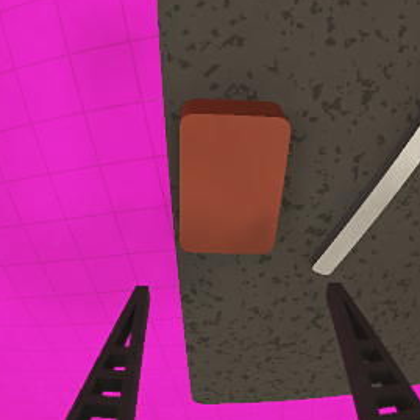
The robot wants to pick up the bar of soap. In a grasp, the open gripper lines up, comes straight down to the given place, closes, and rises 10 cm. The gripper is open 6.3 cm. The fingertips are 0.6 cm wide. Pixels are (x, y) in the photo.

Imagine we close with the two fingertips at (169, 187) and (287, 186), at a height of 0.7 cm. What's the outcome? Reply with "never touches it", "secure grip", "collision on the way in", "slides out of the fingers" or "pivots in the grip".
secure grip
